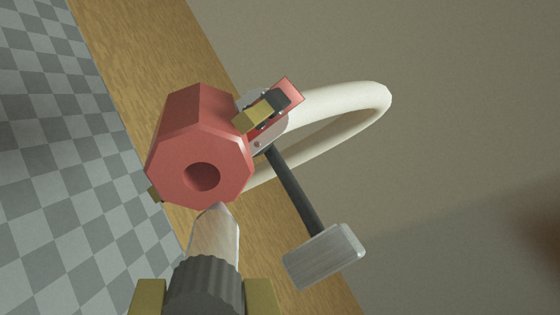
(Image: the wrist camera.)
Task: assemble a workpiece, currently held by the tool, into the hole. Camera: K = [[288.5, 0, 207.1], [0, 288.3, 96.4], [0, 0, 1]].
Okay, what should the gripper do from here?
Swing the workpiece's tail end 7.4° right and 12.9° to the far side, pivoting on its tip. Shift the workpiece 9.2 mm left and 1.8 mm to the near side. Then slide it straight in.
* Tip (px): (219, 205)
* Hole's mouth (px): (201, 177)
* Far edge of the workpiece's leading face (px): (219, 209)
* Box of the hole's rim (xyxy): [182, 162, 220, 191]
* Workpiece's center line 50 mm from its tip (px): (206, 291)
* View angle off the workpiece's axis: 34.1°
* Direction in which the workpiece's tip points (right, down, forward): [0.13, -0.23, 0.97]
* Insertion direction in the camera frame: [-0.01, -0.44, 0.90]
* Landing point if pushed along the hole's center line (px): (217, 179)
